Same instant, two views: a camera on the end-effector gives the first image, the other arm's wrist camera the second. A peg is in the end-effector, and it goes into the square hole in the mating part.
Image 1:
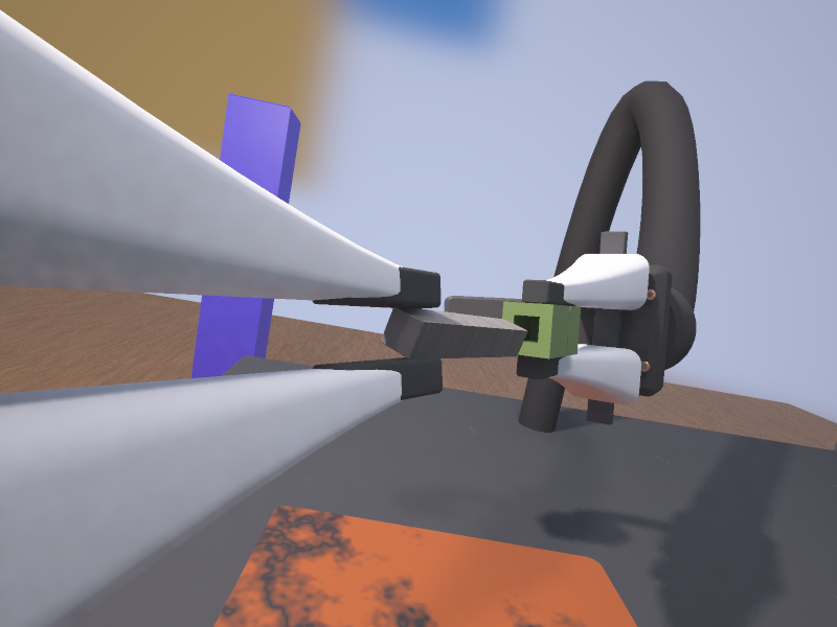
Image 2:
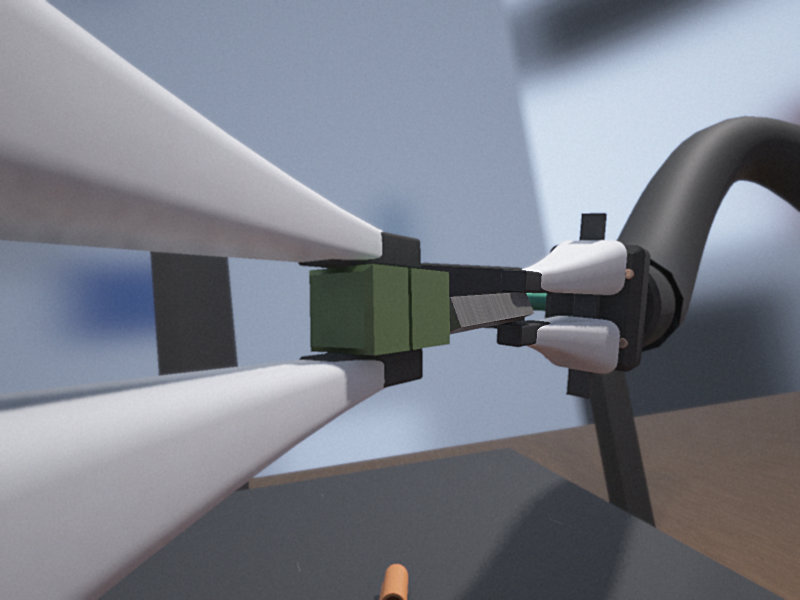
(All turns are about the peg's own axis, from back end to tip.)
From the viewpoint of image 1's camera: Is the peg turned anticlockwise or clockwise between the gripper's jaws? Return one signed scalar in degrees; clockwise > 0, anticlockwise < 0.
+26

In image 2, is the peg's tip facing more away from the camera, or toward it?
Toward
